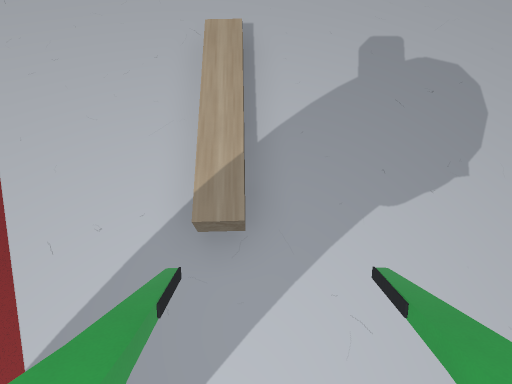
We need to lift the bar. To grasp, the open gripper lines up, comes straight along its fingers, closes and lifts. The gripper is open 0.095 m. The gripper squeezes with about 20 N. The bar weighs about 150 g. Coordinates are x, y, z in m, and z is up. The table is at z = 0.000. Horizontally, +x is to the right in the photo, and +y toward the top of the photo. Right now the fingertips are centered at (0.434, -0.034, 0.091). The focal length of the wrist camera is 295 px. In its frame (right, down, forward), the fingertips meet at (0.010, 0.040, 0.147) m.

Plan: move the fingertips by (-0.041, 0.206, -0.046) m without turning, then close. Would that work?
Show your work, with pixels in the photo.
Open fingertips: (171, 54) and (274, 54)
Their height above the table: 0.046 m
Way in: clear.
Between the pads: nothing. They close 0.022 m short of it.
Answer: No
